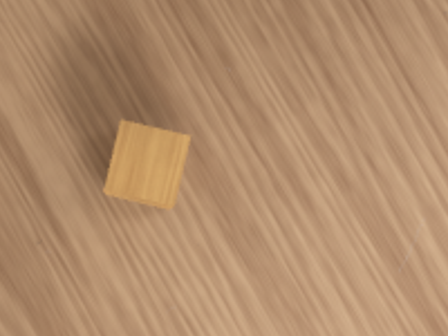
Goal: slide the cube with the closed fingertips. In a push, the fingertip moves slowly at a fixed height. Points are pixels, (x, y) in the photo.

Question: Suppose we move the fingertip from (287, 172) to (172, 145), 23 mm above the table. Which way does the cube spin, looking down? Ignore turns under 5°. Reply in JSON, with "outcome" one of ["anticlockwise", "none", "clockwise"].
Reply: {"outcome": "anticlockwise"}
